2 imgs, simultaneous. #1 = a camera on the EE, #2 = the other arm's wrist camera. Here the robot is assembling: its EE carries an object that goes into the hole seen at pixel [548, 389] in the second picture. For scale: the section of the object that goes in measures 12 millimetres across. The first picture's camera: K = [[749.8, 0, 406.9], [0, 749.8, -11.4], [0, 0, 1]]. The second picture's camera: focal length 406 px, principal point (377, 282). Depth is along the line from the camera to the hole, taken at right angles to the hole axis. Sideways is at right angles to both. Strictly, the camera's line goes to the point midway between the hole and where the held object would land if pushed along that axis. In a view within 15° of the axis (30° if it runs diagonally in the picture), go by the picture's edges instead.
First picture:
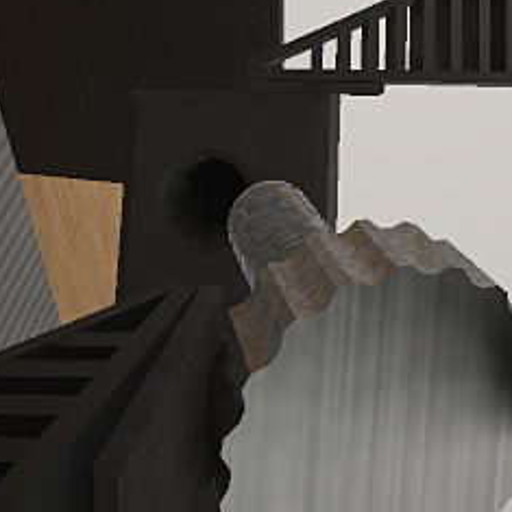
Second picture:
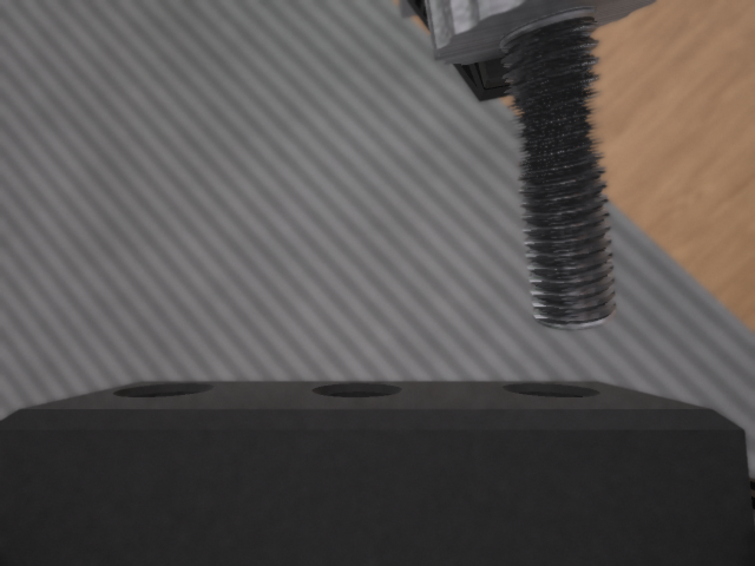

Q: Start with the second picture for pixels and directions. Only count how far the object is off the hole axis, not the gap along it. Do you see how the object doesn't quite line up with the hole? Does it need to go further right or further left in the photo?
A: It needs to go further left.
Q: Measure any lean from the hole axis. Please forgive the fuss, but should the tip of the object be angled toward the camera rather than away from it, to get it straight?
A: Yes
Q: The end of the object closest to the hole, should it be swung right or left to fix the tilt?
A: It should be swung left.
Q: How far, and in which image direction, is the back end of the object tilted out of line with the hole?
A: 2.7° to the left
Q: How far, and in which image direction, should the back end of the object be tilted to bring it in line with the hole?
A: 2.7° to the right
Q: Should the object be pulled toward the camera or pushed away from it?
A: pushed
